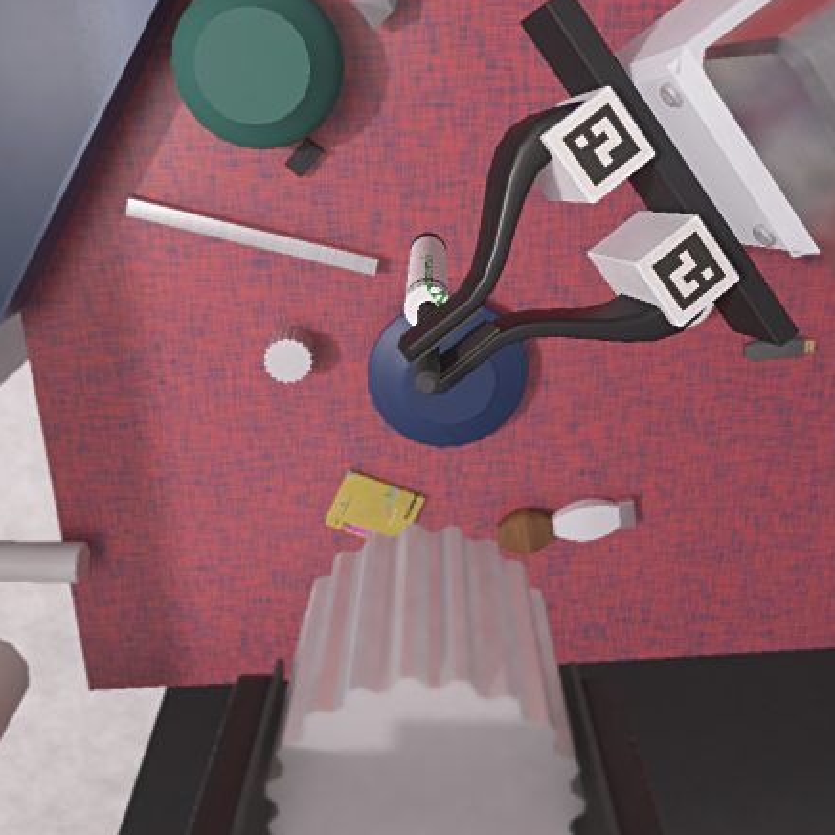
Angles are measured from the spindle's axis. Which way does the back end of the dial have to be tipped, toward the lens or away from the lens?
Toward the lens
